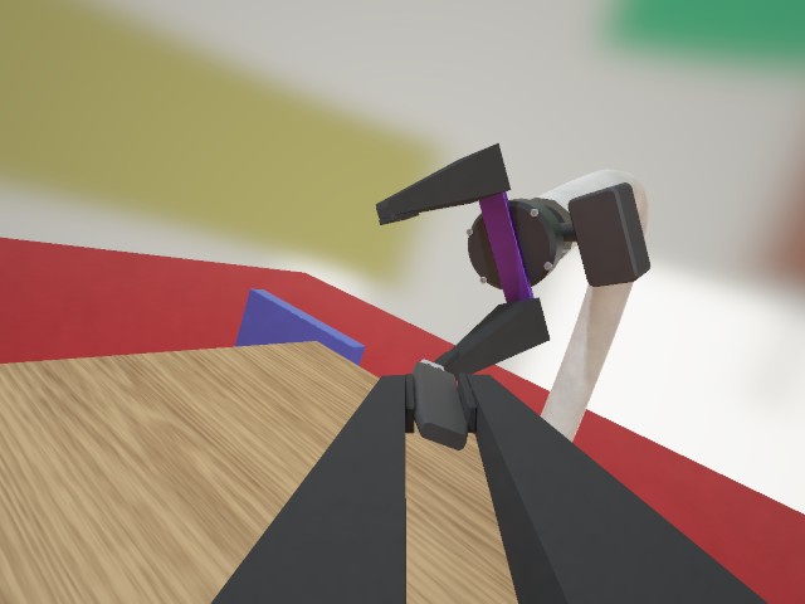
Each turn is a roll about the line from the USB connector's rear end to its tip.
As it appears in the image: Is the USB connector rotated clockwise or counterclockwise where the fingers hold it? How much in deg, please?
Clockwise, 22.8°

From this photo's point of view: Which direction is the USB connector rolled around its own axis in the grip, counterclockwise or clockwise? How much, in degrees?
Clockwise, 22.8°

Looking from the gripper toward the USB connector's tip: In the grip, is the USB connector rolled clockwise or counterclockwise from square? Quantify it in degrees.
Clockwise, 22.8°
